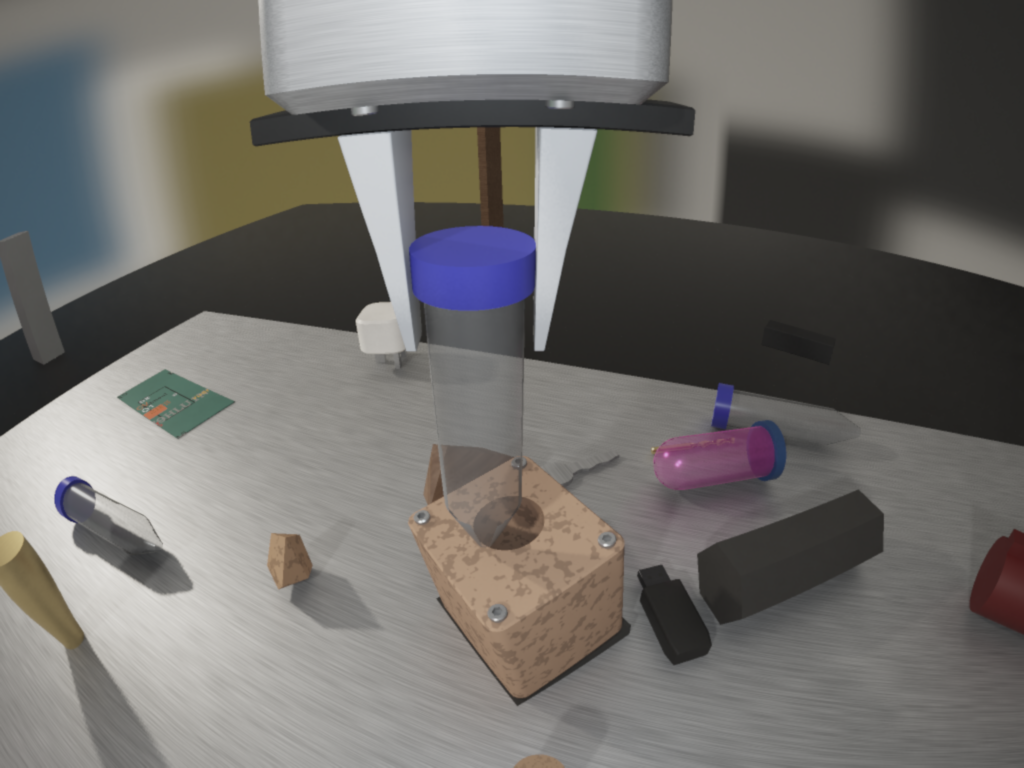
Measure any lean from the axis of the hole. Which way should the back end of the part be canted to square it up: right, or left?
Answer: It should be canted left.

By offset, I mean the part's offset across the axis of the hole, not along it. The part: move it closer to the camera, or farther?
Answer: Farther

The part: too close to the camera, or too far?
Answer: Too close

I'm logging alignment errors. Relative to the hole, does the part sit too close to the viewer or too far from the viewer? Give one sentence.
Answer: It sits too close to the viewer.

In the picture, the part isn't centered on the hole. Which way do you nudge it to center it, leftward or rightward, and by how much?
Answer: Rightward, 9.2 mm

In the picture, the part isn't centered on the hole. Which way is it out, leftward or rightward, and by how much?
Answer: Leftward, 9.2 mm

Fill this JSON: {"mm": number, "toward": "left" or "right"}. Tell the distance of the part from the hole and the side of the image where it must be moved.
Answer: {"mm": 9.2, "toward": "right"}
